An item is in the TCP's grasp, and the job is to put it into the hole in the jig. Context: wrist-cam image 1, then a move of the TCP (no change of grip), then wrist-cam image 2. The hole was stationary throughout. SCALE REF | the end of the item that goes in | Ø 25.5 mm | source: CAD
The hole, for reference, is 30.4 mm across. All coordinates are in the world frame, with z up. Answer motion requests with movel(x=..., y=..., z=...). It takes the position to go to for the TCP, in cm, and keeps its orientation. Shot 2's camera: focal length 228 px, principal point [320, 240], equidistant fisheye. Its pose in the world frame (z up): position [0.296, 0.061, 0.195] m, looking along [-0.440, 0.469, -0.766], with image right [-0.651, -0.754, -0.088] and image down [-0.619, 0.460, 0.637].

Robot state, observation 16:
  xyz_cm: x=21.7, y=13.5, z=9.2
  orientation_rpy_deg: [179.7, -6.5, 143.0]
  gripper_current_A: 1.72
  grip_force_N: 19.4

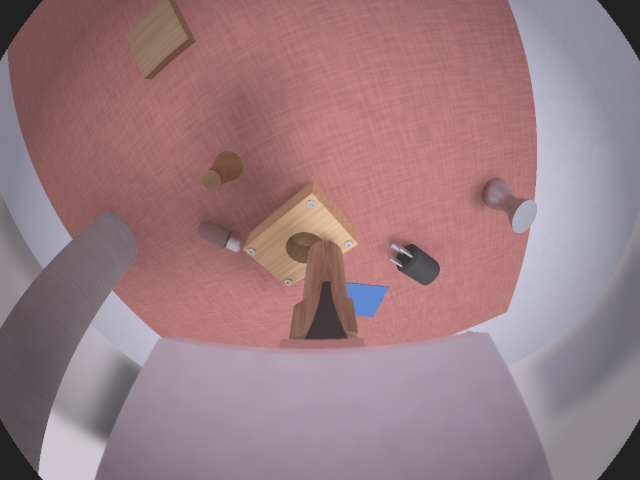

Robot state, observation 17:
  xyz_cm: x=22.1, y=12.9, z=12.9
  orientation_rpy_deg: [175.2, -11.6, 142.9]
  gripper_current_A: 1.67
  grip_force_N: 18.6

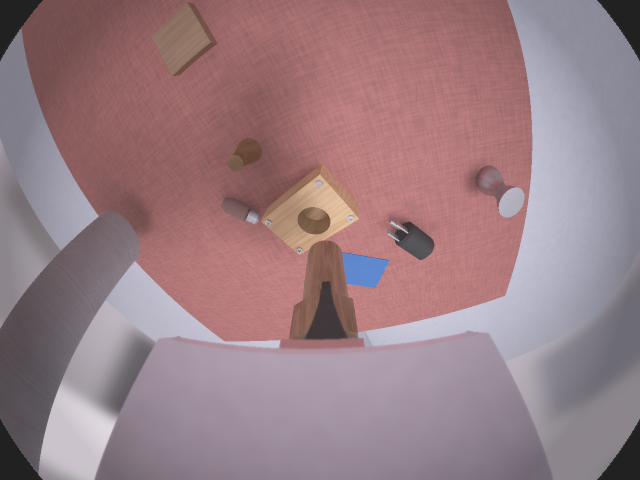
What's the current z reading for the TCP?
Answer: 12.9 cm
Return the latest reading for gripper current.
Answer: 1.67 A
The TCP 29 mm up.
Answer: movel(x=22.1, y=12.9, z=15.8)
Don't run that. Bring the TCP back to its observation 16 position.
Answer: movel(x=21.7, y=13.5, z=9.2)
